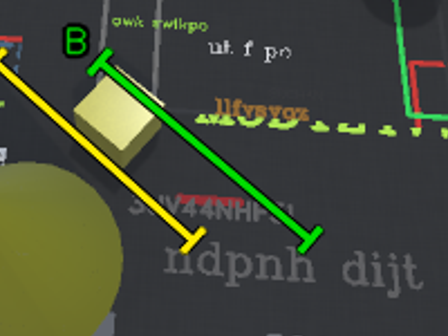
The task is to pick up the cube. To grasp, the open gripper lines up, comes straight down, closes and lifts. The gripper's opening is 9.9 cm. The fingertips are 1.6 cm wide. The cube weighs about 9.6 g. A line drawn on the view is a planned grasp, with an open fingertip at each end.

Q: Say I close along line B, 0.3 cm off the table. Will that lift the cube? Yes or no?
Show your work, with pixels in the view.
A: Open fingertips: [99, 61] and [310, 239]
Way in: clear.
The fingers overlap it by 1.9 cm from their tips.
They meet a corner or a slope.
That's too steep for friction to hold.
Answer: No
